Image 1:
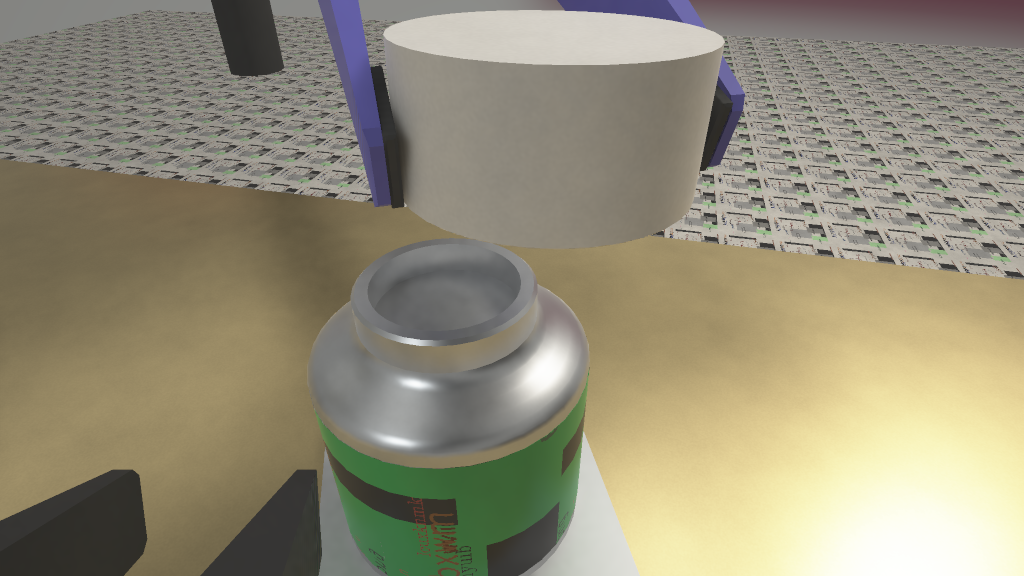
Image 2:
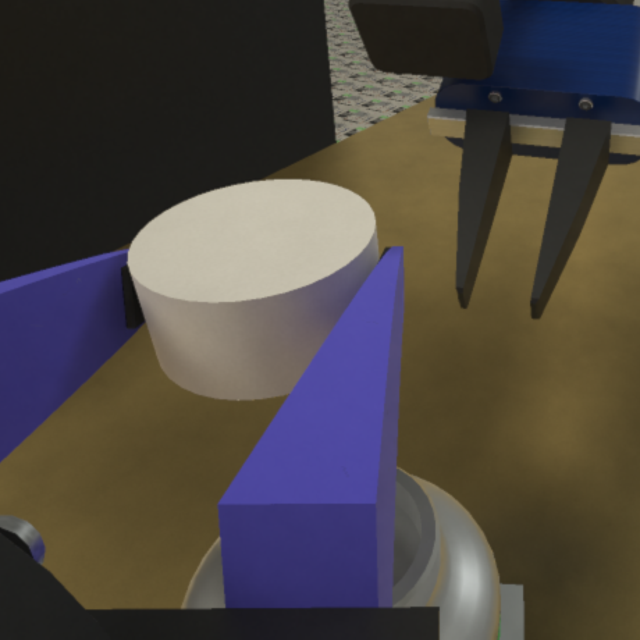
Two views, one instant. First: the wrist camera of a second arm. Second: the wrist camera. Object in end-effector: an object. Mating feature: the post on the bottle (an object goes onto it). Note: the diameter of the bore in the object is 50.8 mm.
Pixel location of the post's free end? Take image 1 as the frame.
(445, 282)
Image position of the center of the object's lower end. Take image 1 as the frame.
(544, 181)
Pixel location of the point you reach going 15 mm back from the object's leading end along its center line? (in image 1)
(548, 99)
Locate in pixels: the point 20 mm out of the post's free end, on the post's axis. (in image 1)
(438, 214)
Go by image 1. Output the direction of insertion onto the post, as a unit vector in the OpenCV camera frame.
[0.01, 0.82, 0.57]
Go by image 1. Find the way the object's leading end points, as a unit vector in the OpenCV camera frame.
[-0.01, 0.84, 0.54]
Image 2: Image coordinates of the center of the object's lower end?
(274, 322)
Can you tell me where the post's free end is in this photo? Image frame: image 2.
(336, 533)
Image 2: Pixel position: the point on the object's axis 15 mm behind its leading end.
(264, 271)
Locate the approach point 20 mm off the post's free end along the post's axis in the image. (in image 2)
(329, 472)
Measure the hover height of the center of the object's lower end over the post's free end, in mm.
39.5 mm
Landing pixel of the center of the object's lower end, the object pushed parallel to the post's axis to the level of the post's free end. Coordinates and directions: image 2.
(292, 440)
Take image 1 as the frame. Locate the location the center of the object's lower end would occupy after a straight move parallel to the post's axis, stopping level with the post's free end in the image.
(540, 342)
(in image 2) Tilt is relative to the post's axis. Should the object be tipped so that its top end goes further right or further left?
right
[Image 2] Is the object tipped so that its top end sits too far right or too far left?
left
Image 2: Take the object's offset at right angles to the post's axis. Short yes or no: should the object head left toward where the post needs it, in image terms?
No
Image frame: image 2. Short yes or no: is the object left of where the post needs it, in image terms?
Yes
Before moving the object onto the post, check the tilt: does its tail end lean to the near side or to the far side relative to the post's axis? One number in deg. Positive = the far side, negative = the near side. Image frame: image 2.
-2
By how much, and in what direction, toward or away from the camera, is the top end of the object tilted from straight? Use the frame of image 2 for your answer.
2° toward the camera
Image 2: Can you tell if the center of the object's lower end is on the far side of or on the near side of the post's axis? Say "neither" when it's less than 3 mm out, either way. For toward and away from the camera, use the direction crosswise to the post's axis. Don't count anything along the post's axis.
Far side
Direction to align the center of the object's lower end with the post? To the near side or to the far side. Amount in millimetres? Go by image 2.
Near side, 33.2 mm
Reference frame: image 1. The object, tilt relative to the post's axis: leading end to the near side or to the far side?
Near side
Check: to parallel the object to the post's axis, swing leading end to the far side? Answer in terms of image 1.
Yes
